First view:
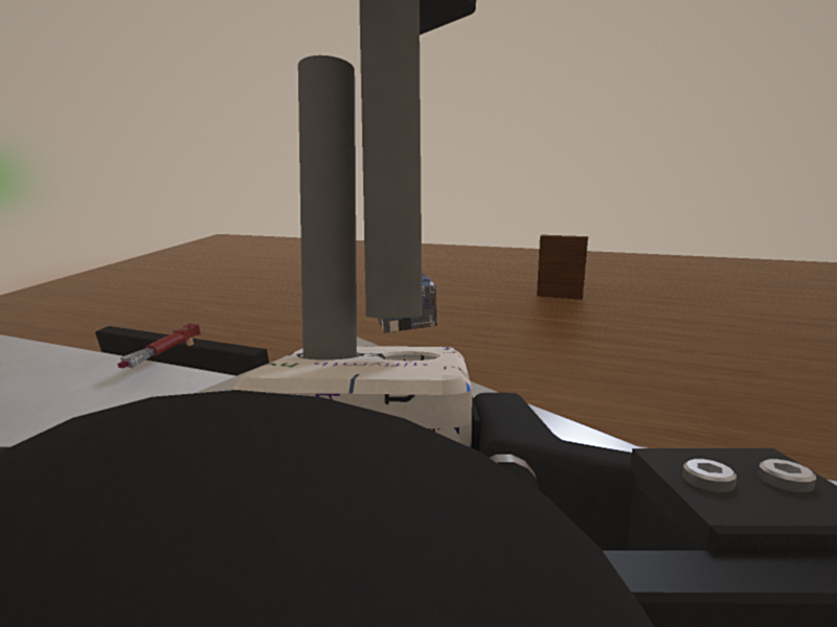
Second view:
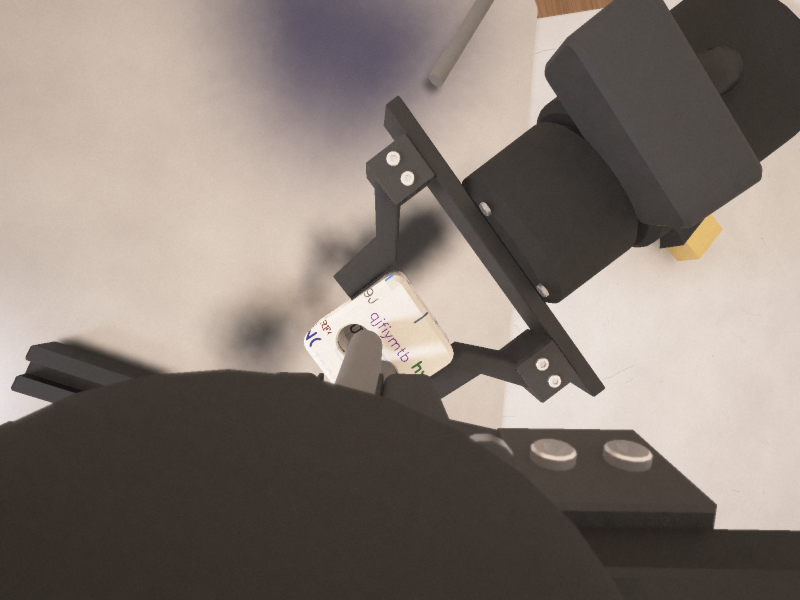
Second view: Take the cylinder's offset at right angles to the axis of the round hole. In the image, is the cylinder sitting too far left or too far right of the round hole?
Right

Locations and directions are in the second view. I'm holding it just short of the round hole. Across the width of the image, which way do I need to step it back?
To the left.

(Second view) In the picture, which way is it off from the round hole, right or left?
right
